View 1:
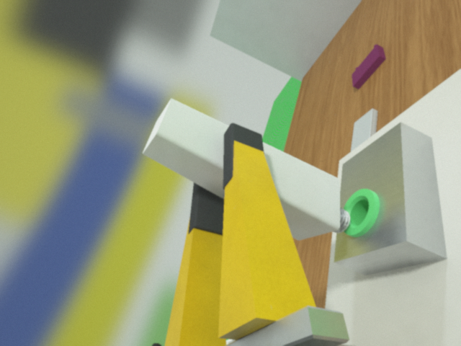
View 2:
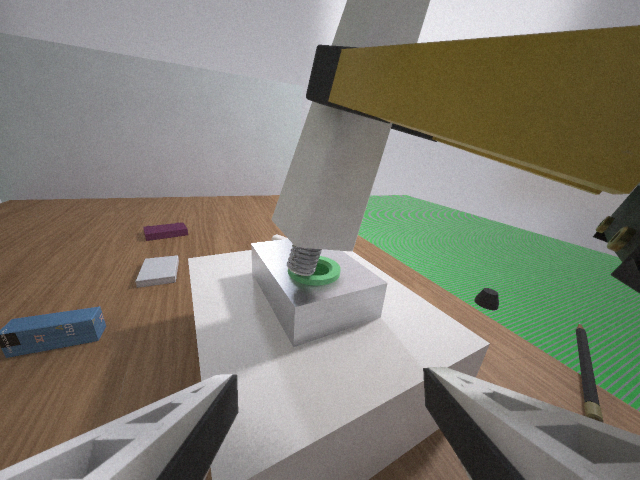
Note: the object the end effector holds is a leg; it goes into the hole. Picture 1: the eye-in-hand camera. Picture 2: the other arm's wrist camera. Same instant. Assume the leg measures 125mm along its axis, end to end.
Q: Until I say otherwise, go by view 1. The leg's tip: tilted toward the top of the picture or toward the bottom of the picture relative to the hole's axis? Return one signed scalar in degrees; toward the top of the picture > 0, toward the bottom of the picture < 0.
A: -3
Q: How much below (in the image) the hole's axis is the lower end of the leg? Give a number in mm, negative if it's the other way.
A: 9.8
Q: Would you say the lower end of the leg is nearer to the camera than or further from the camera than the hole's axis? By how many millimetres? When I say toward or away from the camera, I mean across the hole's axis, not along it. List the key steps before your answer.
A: View 1: tip at [340, 221], hole at [356, 211]
View 2: tip at [300, 268], hole at [314, 266]
Let g be the gap along the axis, d the offset away from view 1's camera, and s the offset downward in view 1
s ≈ 9.8 mm
In view 1 it looks 5.9 mm out along the axis: 0.85 g + 0.53 d - 0.02 s = 5.9
In view 2 it looks -7.4 mm across the axis (right is positive): -1.0 d - 0.08 s = -7.4
Solving: g = 3.0 mm, d = 6.6 mm
Final answer: further, 6.6 mm
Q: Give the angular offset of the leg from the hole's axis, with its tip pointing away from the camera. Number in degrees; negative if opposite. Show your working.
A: If it were straight, the leg would be seen about 60° from end-on
It's seen about 46° from end-on
Its tail end leans 60 - 46 = 14° nearer to the camera, so its tip points further from the camera
Final answer: 14
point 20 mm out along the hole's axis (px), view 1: [328, 198]
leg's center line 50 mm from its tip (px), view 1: [279, 190]
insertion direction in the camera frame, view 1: [0.91, 0.40, 0.13]
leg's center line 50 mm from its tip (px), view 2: [330, 176]
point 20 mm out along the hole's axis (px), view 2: [316, 233]
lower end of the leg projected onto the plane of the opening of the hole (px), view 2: [300, 273]
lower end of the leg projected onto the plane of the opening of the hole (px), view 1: [344, 223]
